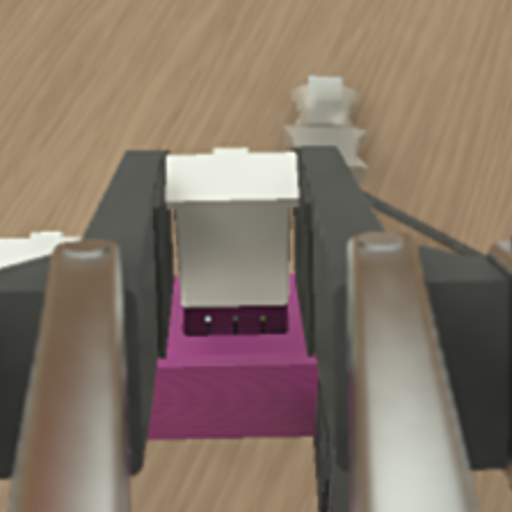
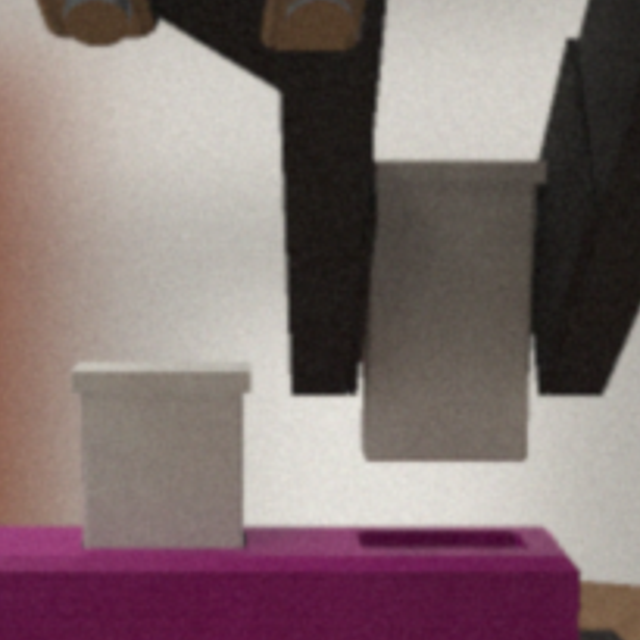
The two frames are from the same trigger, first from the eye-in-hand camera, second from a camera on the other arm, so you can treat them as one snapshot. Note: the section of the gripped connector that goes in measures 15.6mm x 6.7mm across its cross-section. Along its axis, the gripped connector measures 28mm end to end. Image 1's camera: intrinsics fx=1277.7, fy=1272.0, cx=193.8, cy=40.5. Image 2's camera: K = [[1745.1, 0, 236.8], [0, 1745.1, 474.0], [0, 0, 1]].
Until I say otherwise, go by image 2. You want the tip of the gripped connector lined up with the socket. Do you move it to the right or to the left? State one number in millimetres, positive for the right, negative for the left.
0
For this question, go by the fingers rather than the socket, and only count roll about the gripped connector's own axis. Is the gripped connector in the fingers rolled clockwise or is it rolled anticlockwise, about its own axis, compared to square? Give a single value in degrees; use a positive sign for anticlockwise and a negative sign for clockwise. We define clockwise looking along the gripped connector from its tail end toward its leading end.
0
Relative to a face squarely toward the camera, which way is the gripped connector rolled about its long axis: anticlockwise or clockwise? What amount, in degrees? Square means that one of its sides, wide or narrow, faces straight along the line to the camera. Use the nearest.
Anticlockwise, 7°
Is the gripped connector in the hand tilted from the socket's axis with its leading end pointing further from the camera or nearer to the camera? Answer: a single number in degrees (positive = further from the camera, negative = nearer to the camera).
0
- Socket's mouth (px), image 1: (235, 313)
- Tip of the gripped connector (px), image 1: (234, 286)
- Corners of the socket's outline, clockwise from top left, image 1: (182, 293), (287, 291), (289, 334), (182, 336)
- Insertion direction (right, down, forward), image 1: [0.04, 0.65, 0.76]
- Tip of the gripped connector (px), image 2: (442, 456)
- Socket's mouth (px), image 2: (440, 539)
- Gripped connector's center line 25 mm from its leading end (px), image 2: (448, 197)
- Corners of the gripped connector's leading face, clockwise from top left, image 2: (360, 450), (517, 450), (528, 463), (365, 463)
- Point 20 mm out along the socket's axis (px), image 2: (445, 337)
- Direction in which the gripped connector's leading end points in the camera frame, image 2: [0.00, 0.98, 0.19]
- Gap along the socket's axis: 8 mm
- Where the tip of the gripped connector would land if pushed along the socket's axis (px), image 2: (440, 539)
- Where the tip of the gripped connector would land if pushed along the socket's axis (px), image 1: (235, 313)
